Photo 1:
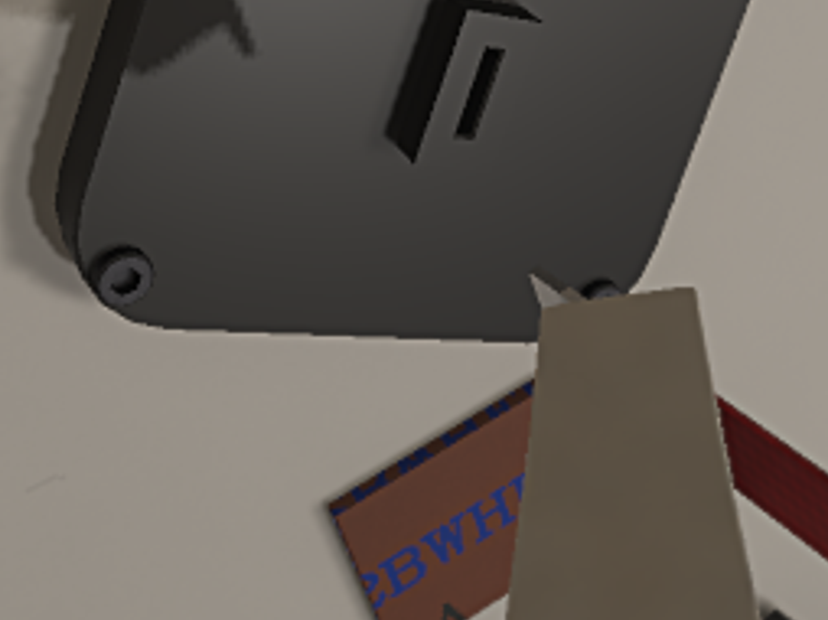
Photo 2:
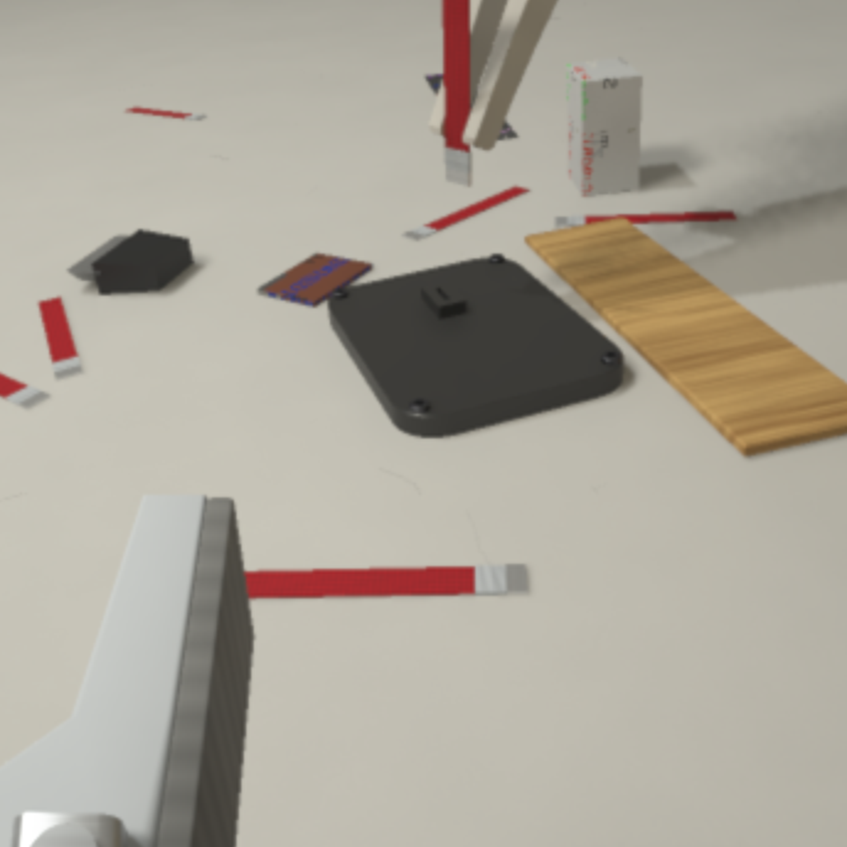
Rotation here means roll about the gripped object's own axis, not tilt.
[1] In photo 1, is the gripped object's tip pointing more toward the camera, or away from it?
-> Away

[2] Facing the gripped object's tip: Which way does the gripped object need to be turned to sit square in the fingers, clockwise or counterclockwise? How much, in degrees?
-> 8 degrees counterclockwise

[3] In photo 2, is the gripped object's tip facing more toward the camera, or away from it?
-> Away
